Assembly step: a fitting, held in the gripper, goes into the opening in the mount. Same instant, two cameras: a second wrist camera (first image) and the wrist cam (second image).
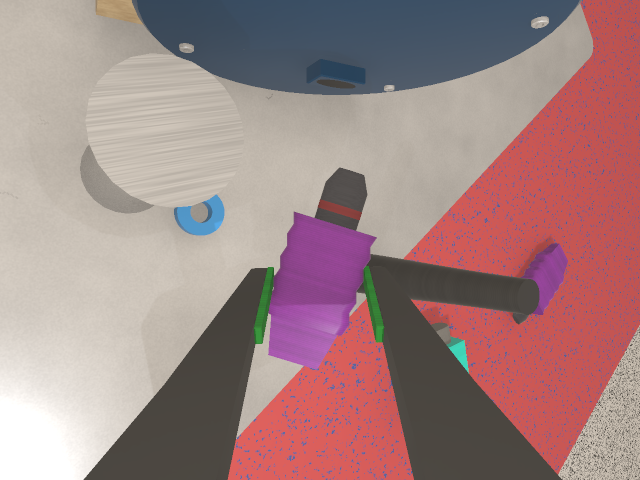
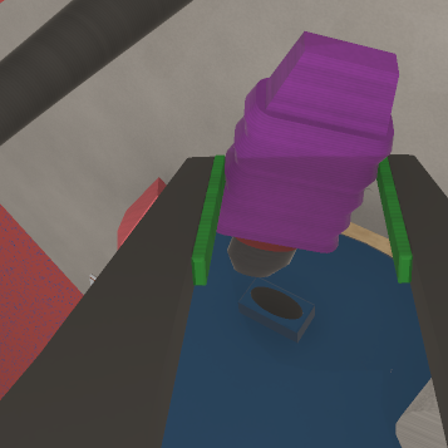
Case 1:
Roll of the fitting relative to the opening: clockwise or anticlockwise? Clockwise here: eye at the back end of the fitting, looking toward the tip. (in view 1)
Anticlockwise
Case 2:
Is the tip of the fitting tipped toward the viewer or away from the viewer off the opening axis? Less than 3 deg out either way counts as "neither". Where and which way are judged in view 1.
neither
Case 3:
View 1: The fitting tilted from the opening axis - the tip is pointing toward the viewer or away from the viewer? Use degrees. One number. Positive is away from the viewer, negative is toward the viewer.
0
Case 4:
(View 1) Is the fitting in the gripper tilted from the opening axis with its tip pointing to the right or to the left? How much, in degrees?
Right, 18 deg
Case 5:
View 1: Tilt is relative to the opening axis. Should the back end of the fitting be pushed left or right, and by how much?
Right, 18°
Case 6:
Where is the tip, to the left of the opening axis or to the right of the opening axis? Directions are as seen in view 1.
Right
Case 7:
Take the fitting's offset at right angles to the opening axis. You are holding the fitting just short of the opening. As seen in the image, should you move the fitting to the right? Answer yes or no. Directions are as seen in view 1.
No
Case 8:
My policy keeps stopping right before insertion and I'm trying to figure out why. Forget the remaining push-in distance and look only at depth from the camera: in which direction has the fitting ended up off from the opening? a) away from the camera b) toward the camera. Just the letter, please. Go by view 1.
b
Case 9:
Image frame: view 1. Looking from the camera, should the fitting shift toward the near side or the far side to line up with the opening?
Far side
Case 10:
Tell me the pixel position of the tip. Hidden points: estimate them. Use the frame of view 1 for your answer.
[351, 171]
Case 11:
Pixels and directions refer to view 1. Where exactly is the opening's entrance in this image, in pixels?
[336, 84]
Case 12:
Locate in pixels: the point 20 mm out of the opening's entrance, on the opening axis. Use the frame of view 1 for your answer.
[337, 145]
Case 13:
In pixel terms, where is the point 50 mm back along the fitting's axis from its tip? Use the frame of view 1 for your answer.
[303, 325]
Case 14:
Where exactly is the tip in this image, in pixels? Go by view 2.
[252, 270]
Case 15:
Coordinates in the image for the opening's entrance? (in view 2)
[276, 302]
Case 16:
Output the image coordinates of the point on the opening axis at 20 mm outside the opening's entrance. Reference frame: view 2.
[273, 256]
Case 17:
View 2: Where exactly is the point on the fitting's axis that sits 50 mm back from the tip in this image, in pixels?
[328, 103]
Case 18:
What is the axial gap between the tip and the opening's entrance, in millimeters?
29.8 mm
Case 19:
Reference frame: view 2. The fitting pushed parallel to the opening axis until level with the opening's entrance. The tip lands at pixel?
[259, 340]
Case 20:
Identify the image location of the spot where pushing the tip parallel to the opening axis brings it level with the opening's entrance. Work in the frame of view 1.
[350, 73]
